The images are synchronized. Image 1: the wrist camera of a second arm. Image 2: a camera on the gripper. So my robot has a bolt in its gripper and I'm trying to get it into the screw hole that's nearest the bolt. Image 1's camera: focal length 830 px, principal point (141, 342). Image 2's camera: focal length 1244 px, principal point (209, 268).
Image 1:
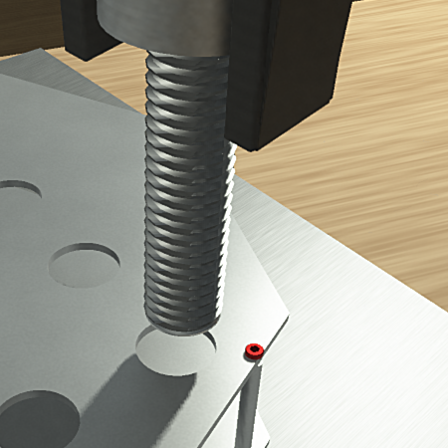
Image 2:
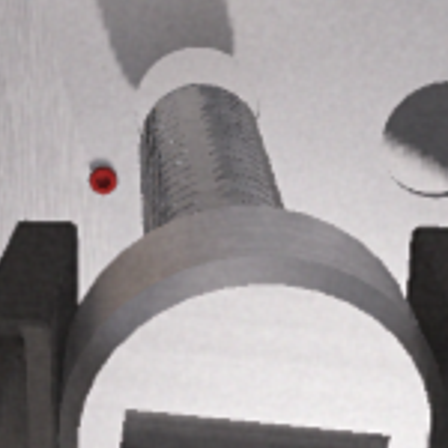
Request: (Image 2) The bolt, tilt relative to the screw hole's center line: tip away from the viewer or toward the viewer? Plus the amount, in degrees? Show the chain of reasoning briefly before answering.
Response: If it were straight, the bolt would be seen about 18° from end-on
It's seen about 19° from end-on
Its tail end leans 19 - 18 = 1° away from the viewer, so its tip points toward the viewer
Answer: Toward, 1°

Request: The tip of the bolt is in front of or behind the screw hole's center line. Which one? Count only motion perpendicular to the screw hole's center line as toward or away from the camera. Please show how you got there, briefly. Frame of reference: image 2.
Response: Image 2: tip at (199, 139), screw hole at (197, 109)
Image 1: tip at (182, 312), screw hole at (175, 346)
Let g be the gap along the axis, d the offset away from image 2's camera, and s the offset to the right in image 2
s ≈ -0.6 mm
In image 2 it looks 4.9 mm out along the axis: 0.29 g + 0.96 d = 4.9
In image 1 it looks 8.7 mm out along the axis: 0.72 g + 0.6 d + 0.36 s = 8.7
Solving: g = 10.9 mm, d = 1.8 mm
Answer: Behind
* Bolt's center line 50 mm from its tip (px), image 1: (191, 134)
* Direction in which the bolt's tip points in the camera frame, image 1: [0.00, 0.73, 0.68]
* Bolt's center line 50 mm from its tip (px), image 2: (223, 269)
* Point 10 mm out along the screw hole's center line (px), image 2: (200, 126)
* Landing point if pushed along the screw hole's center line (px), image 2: (195, 120)
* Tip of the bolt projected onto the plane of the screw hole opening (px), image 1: (181, 343)

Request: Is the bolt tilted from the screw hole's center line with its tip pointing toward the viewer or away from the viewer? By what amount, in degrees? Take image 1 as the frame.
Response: Toward, 1°
